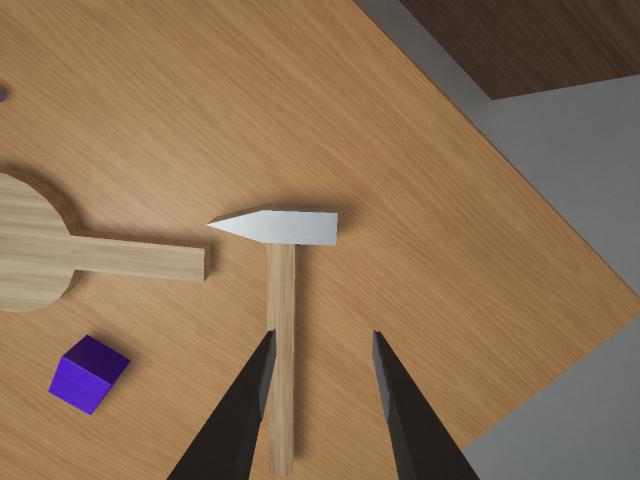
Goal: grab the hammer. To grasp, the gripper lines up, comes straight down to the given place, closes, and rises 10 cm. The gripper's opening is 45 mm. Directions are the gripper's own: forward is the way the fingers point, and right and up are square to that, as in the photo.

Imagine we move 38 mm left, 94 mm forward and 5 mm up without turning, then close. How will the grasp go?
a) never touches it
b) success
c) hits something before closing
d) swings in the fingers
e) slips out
b
